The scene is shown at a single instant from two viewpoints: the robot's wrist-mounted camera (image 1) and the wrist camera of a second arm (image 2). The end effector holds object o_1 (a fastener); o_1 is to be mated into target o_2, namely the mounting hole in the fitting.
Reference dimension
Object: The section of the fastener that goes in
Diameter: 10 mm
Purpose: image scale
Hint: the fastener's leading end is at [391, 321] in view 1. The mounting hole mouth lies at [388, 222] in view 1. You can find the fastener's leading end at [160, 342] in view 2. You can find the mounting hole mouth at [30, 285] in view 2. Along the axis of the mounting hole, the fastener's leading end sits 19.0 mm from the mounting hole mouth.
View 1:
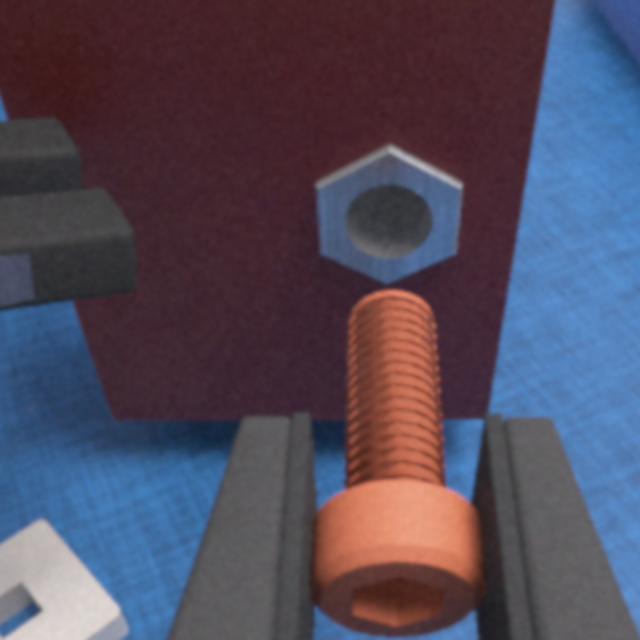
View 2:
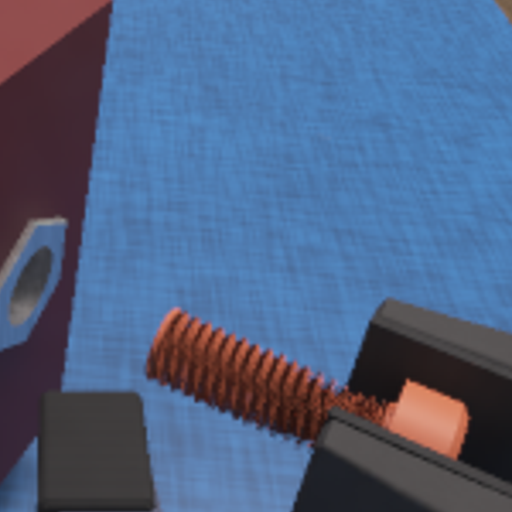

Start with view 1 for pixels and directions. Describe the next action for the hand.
It's lined up and straight, so guide it straight in.
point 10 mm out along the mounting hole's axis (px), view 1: [389, 272]
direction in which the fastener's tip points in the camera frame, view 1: [0.00, -0.76, 0.65]
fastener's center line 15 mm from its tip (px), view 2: [273, 393]
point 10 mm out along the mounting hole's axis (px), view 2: [97, 316]
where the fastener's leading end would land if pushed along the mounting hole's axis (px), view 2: [31, 284]
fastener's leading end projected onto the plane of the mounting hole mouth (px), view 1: [388, 221]
